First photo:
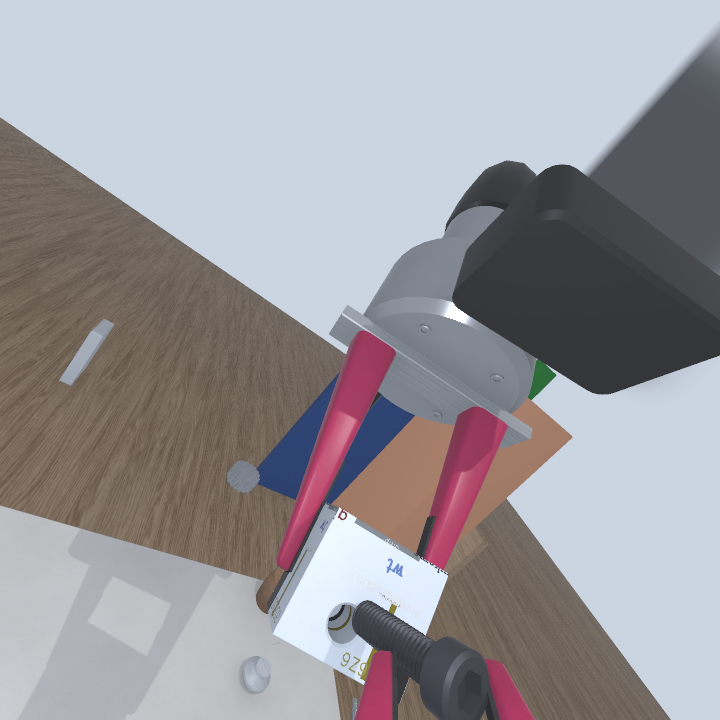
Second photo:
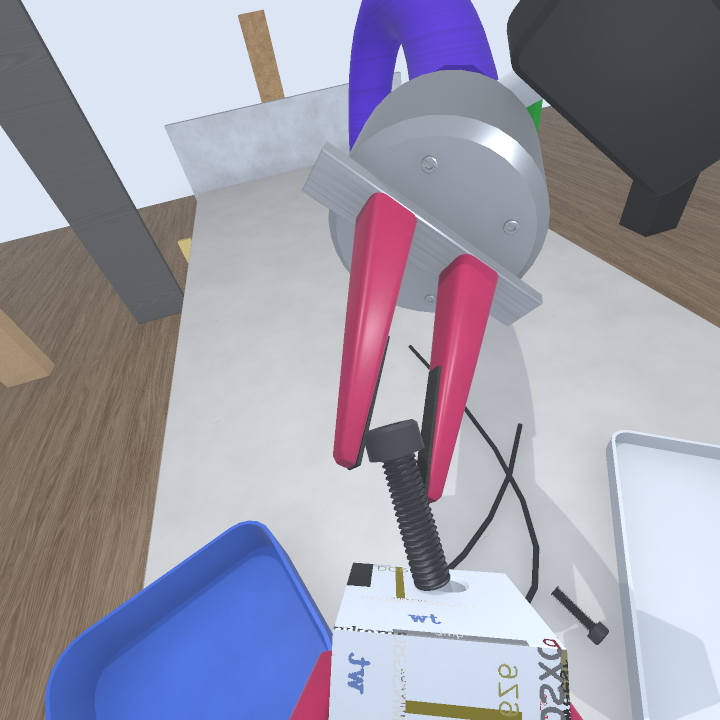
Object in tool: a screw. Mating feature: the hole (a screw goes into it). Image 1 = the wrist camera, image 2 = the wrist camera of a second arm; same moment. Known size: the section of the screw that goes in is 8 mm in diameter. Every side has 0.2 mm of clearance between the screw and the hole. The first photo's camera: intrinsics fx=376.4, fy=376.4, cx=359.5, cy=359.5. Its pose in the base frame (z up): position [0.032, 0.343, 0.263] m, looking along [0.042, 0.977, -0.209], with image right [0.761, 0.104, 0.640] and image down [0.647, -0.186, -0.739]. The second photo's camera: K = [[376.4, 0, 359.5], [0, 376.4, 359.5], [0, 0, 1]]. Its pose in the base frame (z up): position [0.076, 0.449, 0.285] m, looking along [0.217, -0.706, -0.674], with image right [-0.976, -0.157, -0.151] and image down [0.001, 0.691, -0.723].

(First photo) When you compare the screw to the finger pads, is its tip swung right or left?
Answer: left
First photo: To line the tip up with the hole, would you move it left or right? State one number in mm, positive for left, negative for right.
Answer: 4.6
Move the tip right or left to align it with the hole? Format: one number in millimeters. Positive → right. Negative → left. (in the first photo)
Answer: -4.6
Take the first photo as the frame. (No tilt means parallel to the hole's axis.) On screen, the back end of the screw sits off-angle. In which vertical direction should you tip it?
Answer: Up
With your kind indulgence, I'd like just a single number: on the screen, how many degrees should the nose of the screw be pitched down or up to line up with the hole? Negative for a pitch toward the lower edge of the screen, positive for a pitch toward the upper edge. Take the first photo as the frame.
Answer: -5°
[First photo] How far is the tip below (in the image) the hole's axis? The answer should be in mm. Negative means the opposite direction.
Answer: -1.7
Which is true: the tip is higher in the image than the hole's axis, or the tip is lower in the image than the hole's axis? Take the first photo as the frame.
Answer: higher
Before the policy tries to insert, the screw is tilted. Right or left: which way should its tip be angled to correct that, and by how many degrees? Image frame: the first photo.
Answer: Right, 17 degrees
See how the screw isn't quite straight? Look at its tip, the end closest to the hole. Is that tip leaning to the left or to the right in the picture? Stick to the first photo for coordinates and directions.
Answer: Left
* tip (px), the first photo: (364, 617)
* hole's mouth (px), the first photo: (344, 624)
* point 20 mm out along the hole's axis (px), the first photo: (369, 662)
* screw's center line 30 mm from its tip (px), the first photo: (456, 683)
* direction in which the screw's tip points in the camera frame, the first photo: [-0.55, 0.15, 0.82]
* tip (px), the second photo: (432, 581)
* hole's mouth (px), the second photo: (445, 583)
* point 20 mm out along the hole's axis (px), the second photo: (445, 486)
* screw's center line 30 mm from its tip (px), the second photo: (392, 439)
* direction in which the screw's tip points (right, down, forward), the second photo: [0.27, 0.95, -0.13]
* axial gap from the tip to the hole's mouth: 1.4 mm
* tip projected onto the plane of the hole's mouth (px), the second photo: (432, 589)
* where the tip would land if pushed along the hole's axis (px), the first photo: (362, 615)
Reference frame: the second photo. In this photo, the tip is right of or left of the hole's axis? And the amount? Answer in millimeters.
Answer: left, 2.7 mm
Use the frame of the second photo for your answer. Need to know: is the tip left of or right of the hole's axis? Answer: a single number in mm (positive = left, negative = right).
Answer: 2.7
